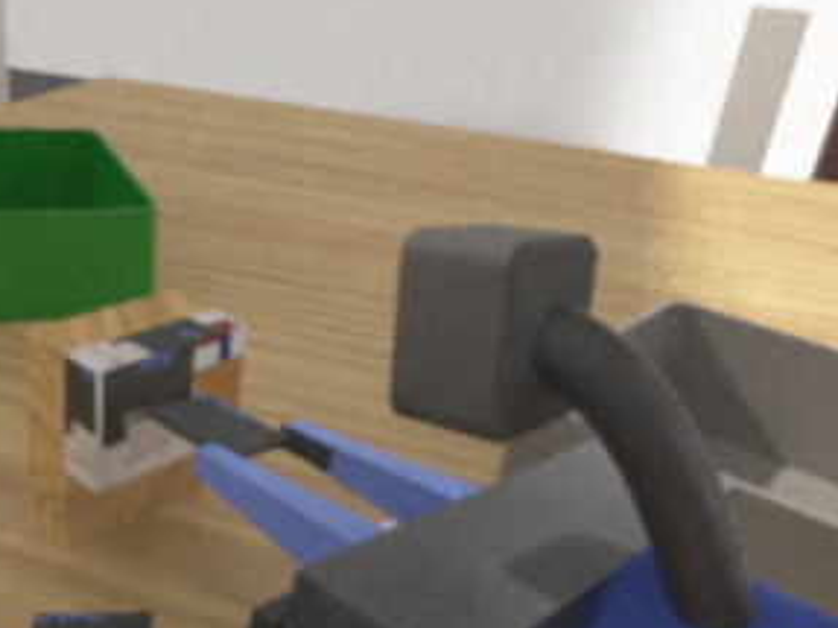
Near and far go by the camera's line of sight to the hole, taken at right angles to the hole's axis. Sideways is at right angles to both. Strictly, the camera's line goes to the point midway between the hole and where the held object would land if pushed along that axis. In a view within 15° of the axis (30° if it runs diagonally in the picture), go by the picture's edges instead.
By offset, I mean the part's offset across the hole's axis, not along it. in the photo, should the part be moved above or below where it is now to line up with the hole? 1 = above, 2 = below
2

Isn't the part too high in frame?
Yes

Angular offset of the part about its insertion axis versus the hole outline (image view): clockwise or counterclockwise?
clockwise

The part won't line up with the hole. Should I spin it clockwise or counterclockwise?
Spin it 8° counterclockwise.

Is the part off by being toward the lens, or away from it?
Toward the lens, 3.1 mm.

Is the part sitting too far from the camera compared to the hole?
No

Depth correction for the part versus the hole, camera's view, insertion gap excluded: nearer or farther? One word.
farther
